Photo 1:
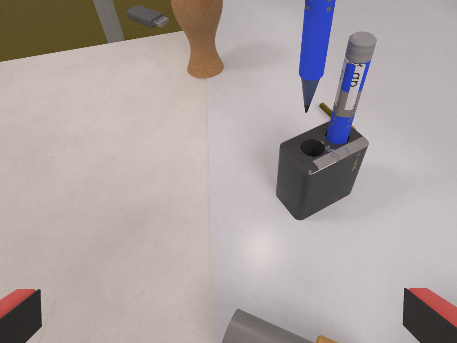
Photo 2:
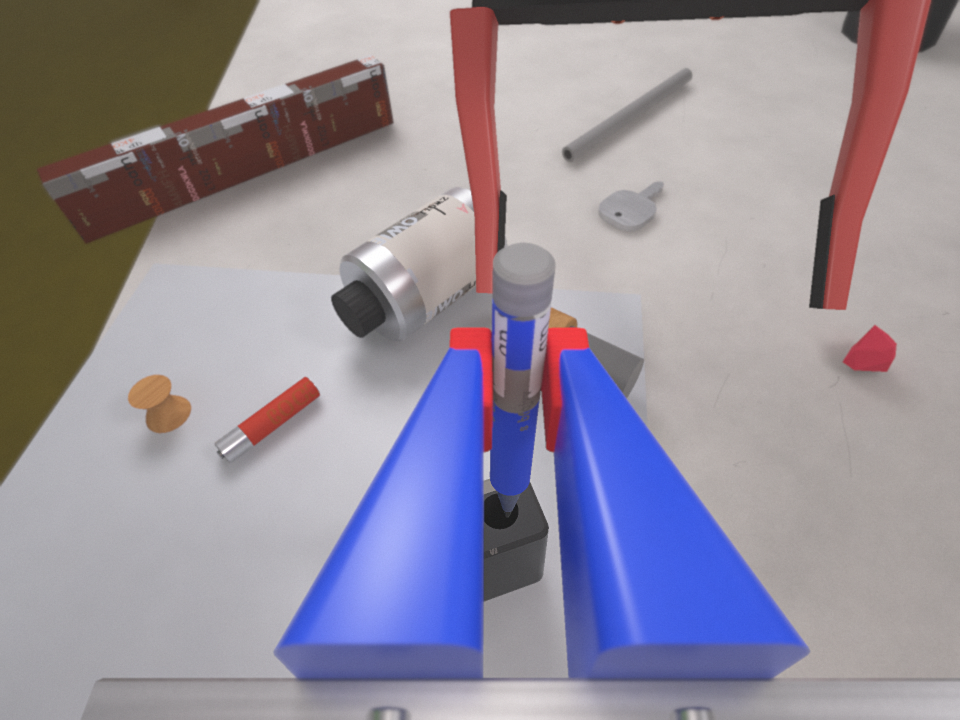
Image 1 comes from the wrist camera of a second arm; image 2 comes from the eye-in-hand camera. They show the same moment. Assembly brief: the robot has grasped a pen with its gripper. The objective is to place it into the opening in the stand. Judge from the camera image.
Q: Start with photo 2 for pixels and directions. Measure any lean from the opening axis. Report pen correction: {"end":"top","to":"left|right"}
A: {"end":"top","to":"left"}
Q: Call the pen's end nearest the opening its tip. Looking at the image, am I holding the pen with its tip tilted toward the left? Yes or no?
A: Yes
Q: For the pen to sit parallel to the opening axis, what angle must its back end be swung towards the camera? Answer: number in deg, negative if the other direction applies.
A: 2
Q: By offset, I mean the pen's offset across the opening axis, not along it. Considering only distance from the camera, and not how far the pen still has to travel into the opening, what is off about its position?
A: It is too close to the camera
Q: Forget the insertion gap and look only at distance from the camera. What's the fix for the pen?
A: Move it away from the camera.
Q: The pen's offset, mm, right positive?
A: 2.1 mm
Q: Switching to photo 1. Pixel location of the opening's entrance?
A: [312, 147]
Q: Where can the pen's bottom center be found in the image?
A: [306, 111]
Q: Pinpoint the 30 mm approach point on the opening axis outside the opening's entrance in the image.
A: [322, 96]
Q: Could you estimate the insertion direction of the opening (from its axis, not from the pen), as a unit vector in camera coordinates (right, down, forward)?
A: [0.06, 0.64, 0.76]
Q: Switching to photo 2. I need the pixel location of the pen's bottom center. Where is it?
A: [507, 516]
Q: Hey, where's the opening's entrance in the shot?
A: [499, 510]
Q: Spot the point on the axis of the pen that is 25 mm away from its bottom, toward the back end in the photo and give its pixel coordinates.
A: [510, 469]
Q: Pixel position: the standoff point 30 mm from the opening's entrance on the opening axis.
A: [497, 462]
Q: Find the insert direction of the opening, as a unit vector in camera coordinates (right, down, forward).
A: [0.04, 0.63, 0.78]
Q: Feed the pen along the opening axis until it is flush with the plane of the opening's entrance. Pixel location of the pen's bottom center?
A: [507, 538]
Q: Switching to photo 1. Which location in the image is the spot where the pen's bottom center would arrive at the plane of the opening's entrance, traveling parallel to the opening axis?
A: [302, 136]
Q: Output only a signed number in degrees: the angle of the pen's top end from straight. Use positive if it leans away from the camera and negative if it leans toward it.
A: -3
